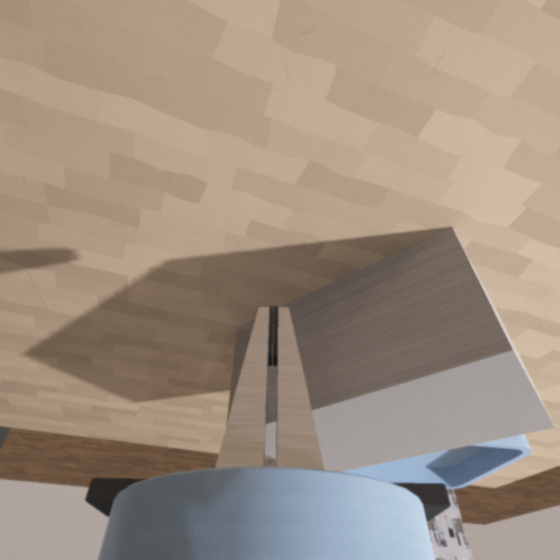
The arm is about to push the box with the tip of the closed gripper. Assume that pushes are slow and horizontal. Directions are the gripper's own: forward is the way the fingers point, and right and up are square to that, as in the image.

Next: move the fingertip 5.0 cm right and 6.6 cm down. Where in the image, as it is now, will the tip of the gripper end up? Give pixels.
(363, 388)

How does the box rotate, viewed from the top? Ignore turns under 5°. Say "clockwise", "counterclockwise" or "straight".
straight
